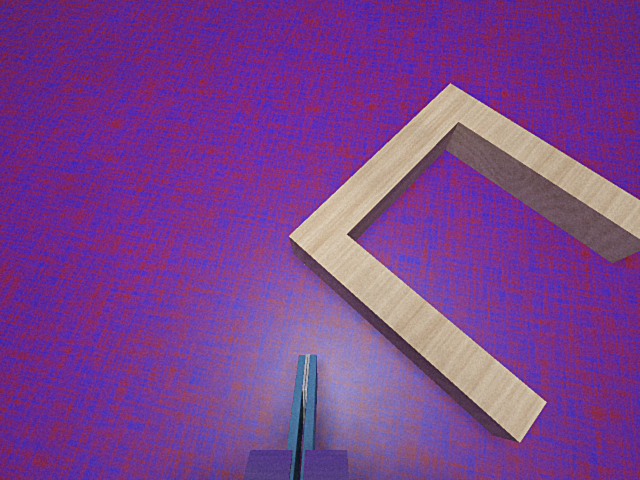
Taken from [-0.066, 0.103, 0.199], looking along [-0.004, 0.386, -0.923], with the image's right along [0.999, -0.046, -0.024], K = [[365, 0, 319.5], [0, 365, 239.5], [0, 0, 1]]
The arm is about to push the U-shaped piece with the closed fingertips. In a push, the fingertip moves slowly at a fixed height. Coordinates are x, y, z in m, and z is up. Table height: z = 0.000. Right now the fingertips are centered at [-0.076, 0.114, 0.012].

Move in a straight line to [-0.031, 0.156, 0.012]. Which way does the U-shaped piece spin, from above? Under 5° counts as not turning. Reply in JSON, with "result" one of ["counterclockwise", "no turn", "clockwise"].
{"result": "no turn"}
